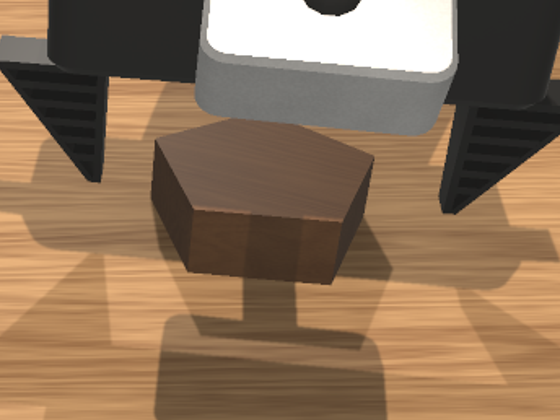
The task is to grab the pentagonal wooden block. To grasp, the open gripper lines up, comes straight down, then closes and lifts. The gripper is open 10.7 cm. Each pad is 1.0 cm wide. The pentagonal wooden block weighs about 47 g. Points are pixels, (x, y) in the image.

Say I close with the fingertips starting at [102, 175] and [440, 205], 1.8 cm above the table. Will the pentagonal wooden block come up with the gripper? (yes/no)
yes
